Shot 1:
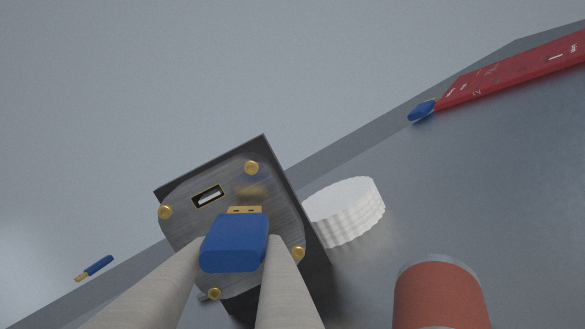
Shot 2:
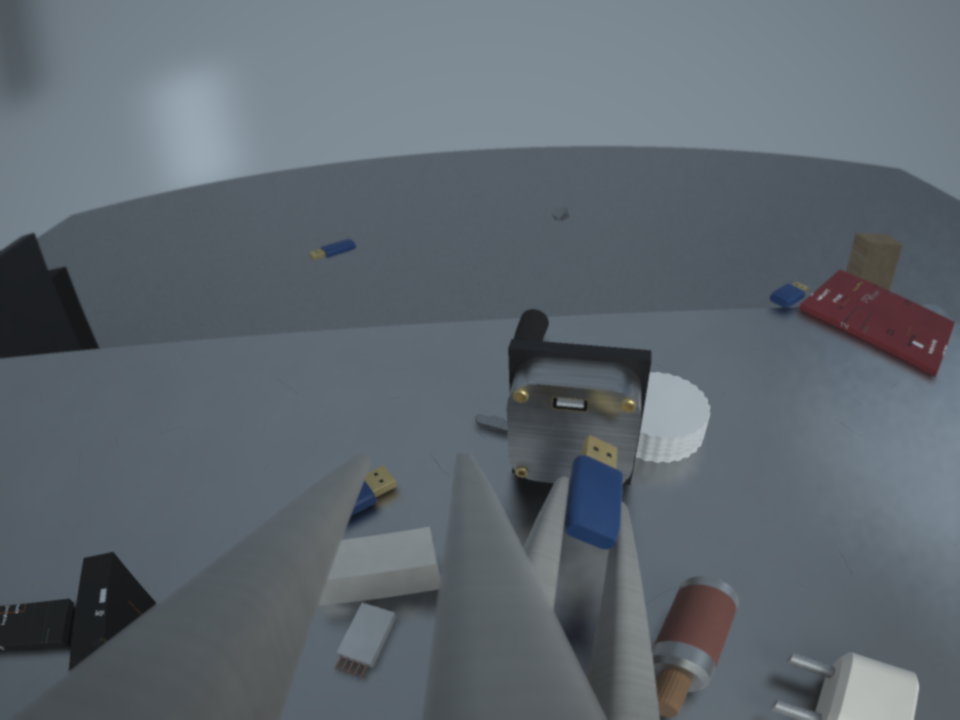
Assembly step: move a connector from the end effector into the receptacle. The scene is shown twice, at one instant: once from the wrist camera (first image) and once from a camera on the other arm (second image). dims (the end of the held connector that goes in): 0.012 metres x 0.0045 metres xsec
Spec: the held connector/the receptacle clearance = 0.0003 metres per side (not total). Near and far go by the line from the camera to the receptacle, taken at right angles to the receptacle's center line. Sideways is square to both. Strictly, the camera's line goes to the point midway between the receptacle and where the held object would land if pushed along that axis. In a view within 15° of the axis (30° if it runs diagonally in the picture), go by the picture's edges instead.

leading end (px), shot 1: (245, 211)
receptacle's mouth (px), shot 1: (207, 196)
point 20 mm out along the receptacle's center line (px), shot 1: (195, 213)
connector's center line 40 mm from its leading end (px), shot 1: (230, 259)
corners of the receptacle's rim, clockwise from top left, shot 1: (190, 198), (218, 183), (225, 194), (197, 209)
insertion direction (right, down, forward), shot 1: [-0.02, -0.21, 0.98]
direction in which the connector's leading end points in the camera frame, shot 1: [-0.02, -0.21, 0.98]
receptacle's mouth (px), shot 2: (570, 404)
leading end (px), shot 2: (600, 444)
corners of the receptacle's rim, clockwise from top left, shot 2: (552, 397), (587, 400), (586, 411), (552, 408)
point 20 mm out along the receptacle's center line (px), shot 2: (563, 442)
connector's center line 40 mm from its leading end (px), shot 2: (591, 534)
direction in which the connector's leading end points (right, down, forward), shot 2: [0.22, -0.56, 0.80]
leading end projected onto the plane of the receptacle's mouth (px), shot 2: (601, 428)
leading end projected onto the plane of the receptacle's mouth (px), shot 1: (247, 204)
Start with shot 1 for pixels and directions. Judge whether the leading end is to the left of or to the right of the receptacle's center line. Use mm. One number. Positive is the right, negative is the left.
15.3
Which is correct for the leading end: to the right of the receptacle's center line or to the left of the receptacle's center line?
right
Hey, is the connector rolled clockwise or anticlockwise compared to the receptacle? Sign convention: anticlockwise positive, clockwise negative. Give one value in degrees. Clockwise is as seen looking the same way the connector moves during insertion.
-26
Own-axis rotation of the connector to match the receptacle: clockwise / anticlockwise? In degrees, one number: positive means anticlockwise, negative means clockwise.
26
